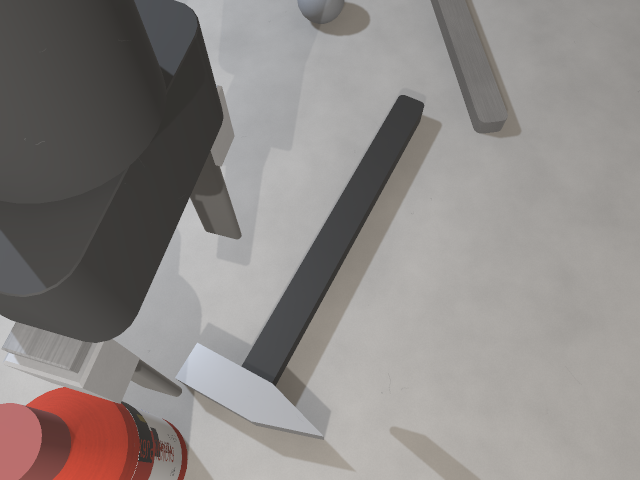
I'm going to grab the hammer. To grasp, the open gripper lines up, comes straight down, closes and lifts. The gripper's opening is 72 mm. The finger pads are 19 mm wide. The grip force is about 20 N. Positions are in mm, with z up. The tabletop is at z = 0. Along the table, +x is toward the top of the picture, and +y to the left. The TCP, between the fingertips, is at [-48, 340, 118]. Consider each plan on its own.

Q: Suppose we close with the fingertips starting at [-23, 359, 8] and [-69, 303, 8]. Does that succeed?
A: No

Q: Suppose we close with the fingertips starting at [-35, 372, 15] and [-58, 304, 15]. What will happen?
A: It's held firmly, and lifts cleanly.

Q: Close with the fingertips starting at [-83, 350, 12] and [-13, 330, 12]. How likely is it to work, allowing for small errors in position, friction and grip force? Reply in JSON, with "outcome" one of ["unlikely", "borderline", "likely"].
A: {"outcome": "likely"}
